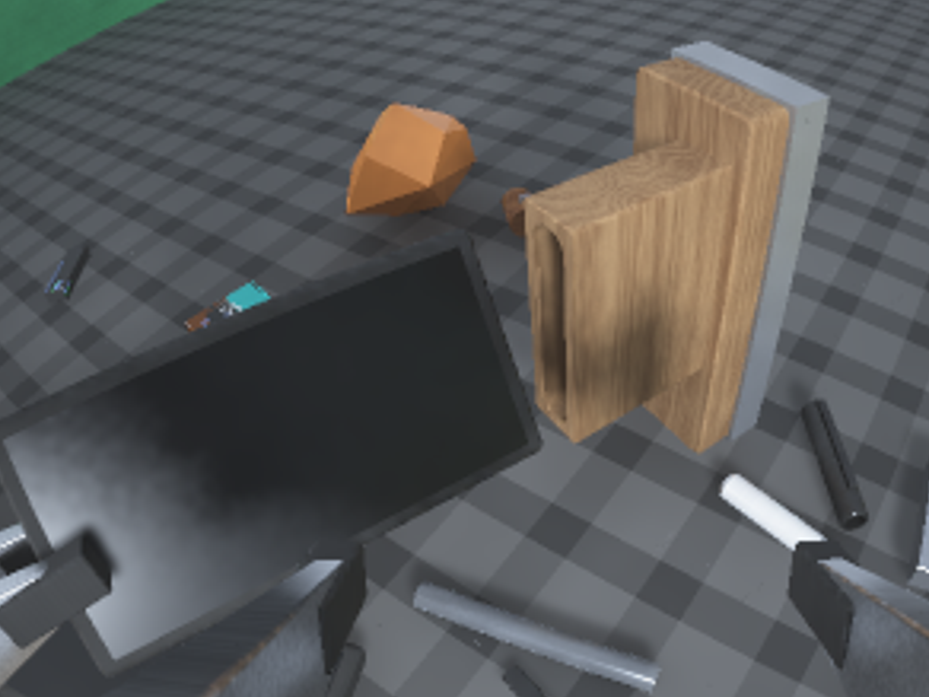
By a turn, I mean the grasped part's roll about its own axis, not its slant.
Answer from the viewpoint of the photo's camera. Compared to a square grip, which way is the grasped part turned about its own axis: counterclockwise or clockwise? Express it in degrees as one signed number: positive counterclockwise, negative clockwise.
18
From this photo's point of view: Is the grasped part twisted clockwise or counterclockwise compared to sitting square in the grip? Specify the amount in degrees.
18° counterclockwise
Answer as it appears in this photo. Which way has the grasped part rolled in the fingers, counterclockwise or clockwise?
Counterclockwise
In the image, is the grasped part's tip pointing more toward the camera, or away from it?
Away
